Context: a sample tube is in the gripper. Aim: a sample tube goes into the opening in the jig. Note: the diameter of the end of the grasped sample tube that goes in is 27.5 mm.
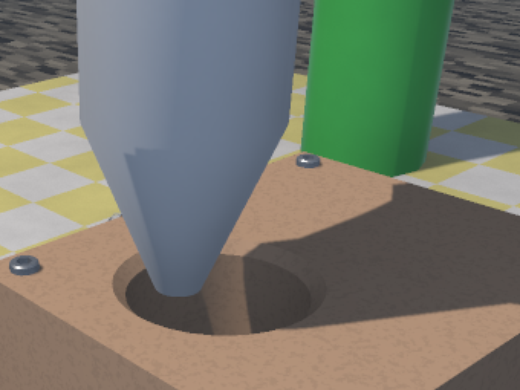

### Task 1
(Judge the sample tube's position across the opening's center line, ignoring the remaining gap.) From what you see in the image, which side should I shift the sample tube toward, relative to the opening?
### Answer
The right
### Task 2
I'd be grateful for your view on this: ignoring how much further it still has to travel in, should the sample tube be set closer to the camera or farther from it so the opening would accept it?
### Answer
farther
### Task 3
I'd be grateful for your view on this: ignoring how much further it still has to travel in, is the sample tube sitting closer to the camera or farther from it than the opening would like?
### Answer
closer
